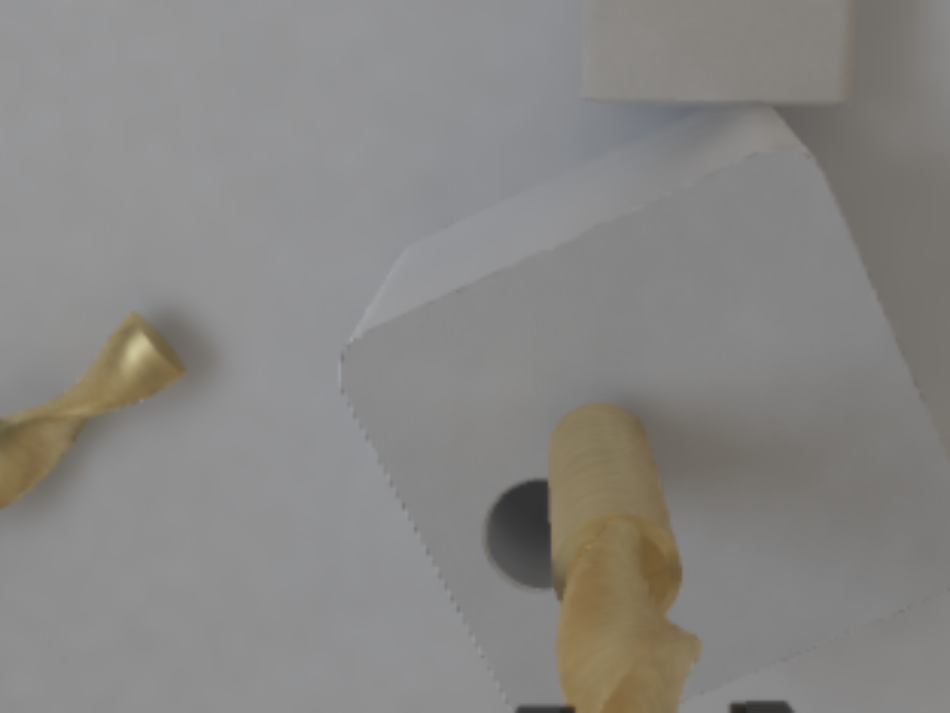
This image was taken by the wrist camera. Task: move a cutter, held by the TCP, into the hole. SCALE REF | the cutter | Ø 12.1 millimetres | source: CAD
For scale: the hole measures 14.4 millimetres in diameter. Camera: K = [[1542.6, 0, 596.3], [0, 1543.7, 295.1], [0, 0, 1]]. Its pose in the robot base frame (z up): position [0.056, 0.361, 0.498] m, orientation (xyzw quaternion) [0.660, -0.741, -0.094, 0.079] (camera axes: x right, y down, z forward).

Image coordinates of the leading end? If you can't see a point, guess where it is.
(598, 449)
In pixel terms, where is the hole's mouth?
(545, 536)
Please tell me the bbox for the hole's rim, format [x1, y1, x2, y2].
[486, 481, 604, 590]
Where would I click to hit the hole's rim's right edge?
(603, 539)
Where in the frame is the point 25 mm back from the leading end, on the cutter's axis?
(609, 520)
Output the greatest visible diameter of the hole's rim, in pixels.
118 px
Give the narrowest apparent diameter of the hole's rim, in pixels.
109 px
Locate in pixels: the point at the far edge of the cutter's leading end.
(595, 487)
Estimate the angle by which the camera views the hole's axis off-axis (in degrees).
23 deg
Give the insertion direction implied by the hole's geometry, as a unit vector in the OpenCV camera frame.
[0.01, -0.24, 0.97]
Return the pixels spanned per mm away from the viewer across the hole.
7.6
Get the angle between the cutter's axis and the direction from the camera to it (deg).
17 deg
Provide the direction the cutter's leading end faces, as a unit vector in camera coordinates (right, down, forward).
[-0.04, -0.20, 0.98]
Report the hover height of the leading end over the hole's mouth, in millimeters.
1.8 mm
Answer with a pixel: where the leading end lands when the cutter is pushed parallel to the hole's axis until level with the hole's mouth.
(598, 444)
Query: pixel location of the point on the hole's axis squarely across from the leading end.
(544, 542)
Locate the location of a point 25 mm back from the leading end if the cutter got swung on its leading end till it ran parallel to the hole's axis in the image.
(596, 531)
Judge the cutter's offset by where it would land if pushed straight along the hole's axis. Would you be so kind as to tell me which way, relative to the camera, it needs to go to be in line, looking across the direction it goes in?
Away from the camera
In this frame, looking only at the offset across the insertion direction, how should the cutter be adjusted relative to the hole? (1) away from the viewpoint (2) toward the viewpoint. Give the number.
1
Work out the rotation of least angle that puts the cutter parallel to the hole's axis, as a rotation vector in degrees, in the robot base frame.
[-3, -2, 0]
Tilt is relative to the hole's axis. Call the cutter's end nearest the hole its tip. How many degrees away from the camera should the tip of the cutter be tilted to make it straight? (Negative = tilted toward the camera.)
-3°
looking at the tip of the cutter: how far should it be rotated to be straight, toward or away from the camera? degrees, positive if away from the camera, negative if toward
-3°
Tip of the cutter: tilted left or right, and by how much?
Left by 3°
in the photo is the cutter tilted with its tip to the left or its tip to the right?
left
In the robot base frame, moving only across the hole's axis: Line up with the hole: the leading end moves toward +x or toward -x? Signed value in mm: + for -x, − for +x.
11.1
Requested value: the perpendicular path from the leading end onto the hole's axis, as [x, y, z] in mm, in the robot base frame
[-11.1, 7.8, 0.0]
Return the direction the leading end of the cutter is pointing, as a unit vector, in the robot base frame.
[-0.04, 0.06, -1.00]
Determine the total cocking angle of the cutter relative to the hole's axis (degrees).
4 deg
